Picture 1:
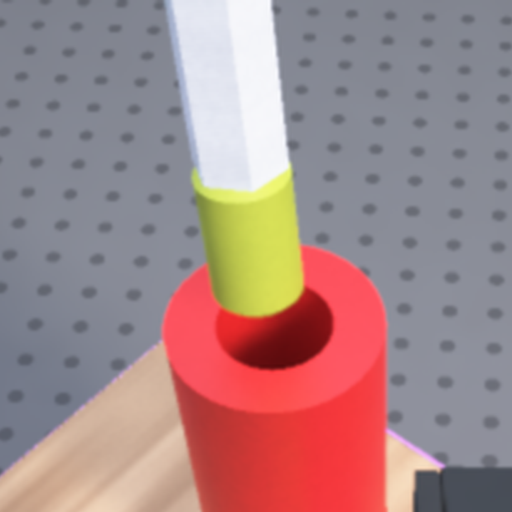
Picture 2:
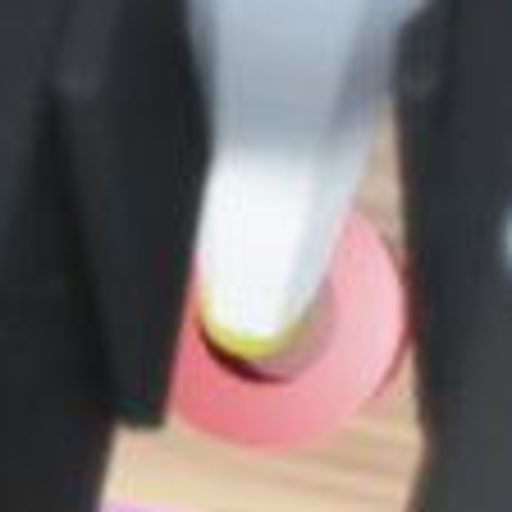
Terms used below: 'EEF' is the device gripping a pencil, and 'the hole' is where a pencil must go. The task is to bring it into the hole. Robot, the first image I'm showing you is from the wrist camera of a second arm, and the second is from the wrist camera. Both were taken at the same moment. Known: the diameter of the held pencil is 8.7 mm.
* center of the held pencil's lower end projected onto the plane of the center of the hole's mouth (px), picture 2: [258, 302]
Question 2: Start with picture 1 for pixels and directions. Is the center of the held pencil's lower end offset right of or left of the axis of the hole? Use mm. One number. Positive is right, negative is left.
-1.2
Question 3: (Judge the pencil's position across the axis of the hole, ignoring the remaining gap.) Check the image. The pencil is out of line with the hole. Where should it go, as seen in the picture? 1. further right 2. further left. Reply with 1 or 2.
1
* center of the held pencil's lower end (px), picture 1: [258, 293]
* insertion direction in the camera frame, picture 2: [-0.08, 0.13, 0.99]
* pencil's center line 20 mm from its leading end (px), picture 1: [231, 104]
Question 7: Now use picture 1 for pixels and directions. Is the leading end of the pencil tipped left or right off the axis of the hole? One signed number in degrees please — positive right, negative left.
1.0
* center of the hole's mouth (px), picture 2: [267, 313]
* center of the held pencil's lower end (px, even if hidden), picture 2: [253, 301]
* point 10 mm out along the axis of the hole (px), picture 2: [257, 312]
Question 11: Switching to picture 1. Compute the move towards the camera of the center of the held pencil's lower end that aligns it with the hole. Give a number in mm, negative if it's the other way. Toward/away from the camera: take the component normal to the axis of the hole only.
-0.1
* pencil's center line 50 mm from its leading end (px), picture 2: [268, 211]
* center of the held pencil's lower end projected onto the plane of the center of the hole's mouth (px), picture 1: [262, 326]
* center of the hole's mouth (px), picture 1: [274, 324]
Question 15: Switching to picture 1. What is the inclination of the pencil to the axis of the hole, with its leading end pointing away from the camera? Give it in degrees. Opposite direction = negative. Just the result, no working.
-8.1
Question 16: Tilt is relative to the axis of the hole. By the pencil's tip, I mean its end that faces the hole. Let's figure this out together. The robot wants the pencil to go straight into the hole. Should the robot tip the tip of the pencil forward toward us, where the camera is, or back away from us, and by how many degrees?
Back away from us, 8.1 degrees.
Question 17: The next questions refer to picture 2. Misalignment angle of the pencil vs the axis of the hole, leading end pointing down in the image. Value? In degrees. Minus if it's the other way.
5.4
